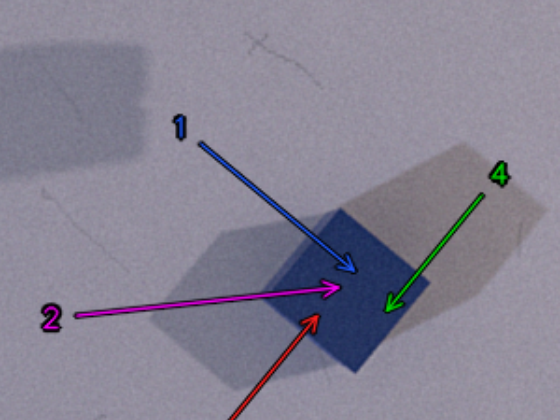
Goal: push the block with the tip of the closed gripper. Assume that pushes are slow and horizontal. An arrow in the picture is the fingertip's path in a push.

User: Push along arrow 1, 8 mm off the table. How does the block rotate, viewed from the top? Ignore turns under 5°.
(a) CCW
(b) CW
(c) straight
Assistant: b
